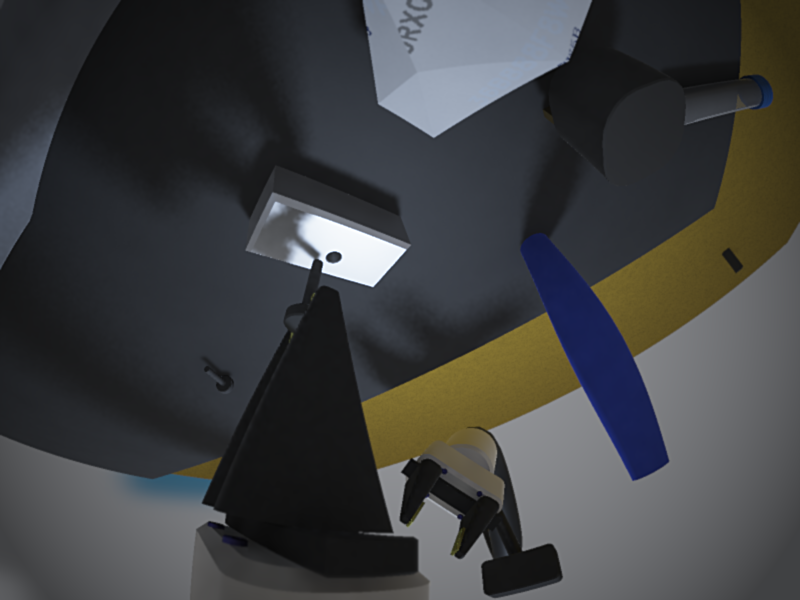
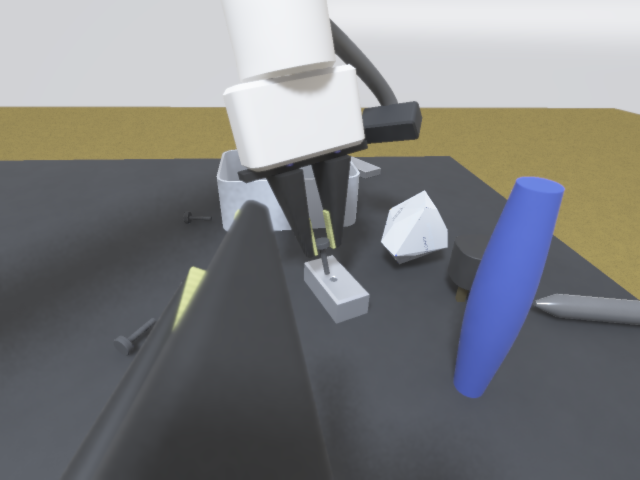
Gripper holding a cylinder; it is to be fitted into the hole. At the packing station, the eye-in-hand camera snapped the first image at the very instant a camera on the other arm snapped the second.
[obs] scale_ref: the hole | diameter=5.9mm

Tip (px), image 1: [318, 263]
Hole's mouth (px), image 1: [333, 257]
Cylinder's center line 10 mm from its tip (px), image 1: [312, 283]
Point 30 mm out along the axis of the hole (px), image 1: [344, 324]
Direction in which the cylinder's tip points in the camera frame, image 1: [0.02, -0.78, 0.62]
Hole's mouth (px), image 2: [333, 279]
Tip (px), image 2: [327, 273]
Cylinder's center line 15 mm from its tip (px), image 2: [323, 256]
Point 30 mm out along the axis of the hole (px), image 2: [335, 245]
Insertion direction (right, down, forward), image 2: [-0.02, 0.86, 0.50]
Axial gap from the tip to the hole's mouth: 2.5 mm
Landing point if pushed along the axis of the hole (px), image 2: [327, 276]
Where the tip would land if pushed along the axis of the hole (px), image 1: [317, 258]
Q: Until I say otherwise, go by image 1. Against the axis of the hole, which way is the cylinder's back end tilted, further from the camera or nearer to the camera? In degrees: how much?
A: 1 degree nearer
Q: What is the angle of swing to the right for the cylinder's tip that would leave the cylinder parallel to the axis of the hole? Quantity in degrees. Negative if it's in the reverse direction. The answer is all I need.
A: -14
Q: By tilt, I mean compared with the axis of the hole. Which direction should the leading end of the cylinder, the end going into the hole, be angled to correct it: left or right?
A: left
